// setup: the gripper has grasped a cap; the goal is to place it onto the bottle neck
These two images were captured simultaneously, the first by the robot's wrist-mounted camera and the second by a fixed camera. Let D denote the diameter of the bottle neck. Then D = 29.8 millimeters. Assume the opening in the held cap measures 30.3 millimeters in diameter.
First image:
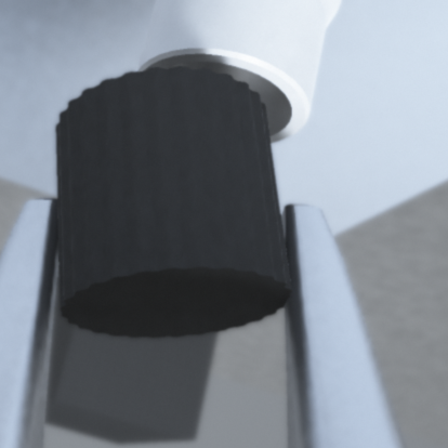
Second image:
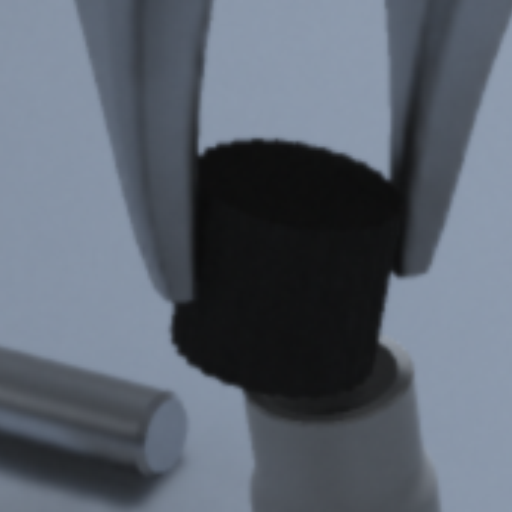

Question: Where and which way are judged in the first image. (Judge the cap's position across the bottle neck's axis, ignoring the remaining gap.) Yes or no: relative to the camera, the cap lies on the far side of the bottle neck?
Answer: No
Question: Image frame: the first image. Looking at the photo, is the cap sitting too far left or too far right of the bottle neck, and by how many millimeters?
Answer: Too far left, 9 mm
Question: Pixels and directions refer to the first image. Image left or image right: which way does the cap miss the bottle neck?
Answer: Image left
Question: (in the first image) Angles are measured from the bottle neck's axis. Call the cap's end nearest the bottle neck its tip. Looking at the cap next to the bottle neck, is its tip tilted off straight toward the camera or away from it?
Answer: Its tip is tilted off away from the camera.
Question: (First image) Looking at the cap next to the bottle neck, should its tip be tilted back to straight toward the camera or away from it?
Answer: Its tip should be tilted back toward the camera.
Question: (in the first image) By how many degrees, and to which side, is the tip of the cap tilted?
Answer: 17° to the left
